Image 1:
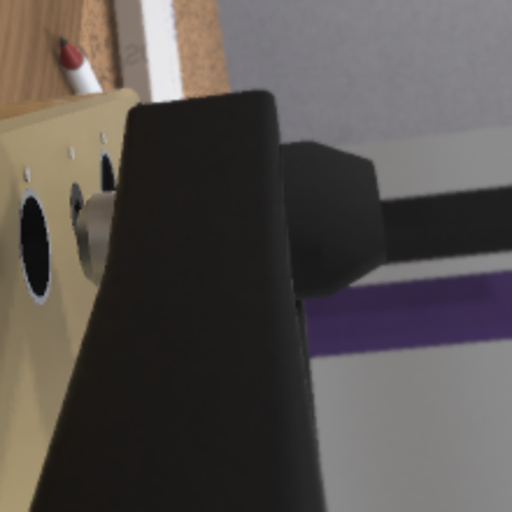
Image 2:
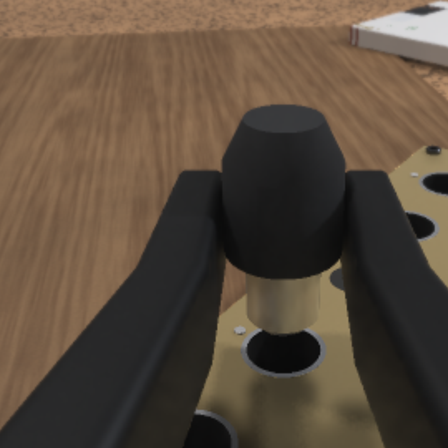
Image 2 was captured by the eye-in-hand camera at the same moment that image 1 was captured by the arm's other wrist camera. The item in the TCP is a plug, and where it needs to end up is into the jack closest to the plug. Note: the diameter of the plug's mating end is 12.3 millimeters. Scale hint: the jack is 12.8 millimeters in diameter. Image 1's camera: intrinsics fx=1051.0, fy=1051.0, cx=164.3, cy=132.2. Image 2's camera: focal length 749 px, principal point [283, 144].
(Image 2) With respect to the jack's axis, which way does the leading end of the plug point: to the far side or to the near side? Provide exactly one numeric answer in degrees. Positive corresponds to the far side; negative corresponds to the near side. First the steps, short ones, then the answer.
If it were straight, the plug would be seen about 54° from end-on
It's seen about 54° from end-on
Its back end leans 54 - 54 = 0°
So: 0

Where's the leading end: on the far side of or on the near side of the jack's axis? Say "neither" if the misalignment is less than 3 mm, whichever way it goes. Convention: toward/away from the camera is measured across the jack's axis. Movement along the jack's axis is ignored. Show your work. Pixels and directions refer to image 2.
Image 2: leading end at [282, 320], jack at [283, 349]
Image 1: leading end at [85, 243], jack at [35, 246]
Let g be the gap along the axis, d the offset away from image 2's camera, and s the offset to the right in image 2
s ≈ -0.1 mm
In image 2 it looks 4.7 mm out along the axis: 0.79 g + 0.61 d = 4.7
In image 1 it looks 0.4 mm across the axis (down is positive): -0.66 d + 0.75 s = 0.4
Solving: g = 6.5 mm, d = -0.7 mm
So: neither

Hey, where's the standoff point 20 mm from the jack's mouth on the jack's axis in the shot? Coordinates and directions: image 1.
[191, 228]

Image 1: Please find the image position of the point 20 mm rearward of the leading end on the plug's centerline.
[244, 226]

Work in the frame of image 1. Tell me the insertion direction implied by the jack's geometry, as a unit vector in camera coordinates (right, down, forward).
[-0.98, 0.12, 0.13]

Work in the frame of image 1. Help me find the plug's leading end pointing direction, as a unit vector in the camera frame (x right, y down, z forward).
[-0.98, 0.12, 0.13]

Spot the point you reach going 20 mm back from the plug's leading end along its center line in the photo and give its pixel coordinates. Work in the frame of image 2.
[283, 214]

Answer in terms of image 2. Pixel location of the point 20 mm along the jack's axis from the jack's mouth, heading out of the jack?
[283, 248]

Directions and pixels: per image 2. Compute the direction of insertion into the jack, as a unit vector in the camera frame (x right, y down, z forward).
[0.00, 0.92, 0.38]

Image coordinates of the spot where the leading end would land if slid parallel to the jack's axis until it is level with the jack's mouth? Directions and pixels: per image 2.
[282, 351]

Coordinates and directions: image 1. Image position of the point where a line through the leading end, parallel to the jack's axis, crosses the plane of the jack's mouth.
[34, 249]
